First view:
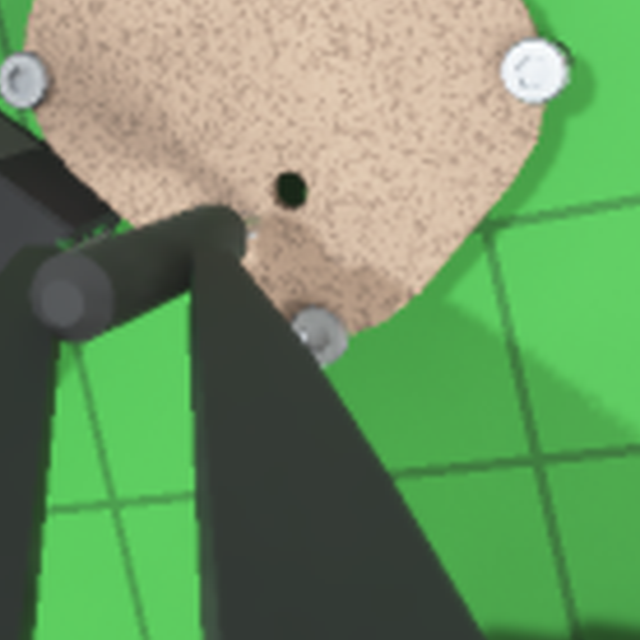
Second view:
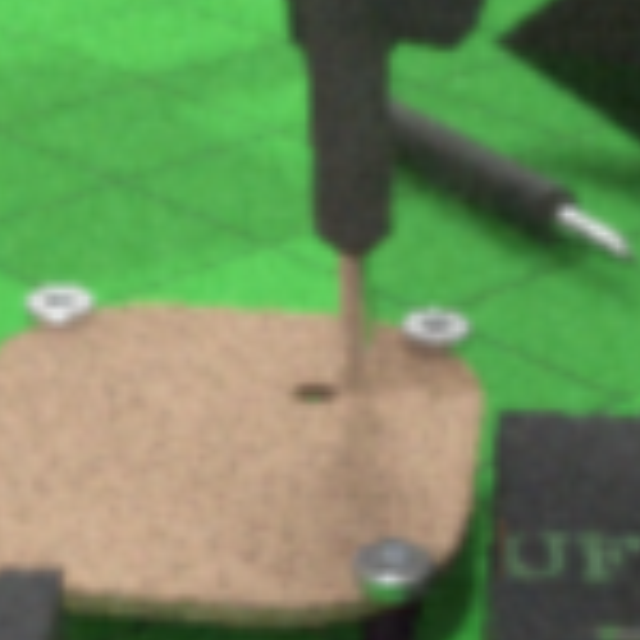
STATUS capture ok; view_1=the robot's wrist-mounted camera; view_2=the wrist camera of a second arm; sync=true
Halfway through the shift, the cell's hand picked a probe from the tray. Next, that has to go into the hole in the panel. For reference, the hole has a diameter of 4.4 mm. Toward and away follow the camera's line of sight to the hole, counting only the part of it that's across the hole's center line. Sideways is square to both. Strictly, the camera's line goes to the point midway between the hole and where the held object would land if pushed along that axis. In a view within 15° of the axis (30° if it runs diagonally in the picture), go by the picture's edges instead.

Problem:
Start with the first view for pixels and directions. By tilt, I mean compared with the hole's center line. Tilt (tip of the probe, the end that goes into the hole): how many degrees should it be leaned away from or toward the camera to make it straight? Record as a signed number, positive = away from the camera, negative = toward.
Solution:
-2°
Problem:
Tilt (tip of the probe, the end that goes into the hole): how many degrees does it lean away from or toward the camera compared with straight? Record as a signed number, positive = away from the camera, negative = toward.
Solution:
2°
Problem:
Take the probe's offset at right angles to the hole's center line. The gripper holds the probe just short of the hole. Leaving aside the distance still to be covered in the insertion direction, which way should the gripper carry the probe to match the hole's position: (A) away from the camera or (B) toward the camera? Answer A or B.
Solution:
B
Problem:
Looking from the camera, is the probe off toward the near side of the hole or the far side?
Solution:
Far side
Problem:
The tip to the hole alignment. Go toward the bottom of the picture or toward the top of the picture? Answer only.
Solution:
Up
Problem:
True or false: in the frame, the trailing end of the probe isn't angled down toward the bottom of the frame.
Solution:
True
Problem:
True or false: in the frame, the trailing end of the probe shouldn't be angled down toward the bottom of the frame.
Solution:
False
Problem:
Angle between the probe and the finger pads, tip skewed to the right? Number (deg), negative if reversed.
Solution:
+23
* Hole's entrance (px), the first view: (289, 190)
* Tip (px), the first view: (260, 219)
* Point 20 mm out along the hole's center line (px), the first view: (229, 223)
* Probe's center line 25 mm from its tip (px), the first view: (182, 252)
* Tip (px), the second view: (358, 383)
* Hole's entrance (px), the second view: (314, 392)
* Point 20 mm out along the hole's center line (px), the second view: (317, 197)
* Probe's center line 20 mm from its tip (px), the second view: (351, 187)
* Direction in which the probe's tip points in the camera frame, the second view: [0.05, 0.88, 0.47]
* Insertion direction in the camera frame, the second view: [-0.01, 0.89, 0.46]
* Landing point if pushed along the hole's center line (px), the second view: (358, 397)
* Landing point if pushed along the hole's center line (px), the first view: (264, 216)
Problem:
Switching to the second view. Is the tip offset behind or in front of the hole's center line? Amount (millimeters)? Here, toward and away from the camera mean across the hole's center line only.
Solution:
0.9 mm in front
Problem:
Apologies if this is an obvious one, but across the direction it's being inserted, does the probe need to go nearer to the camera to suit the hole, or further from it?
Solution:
further
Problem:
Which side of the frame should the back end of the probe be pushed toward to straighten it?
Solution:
Right
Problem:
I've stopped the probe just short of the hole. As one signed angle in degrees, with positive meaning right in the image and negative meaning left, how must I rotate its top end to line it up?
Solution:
3°
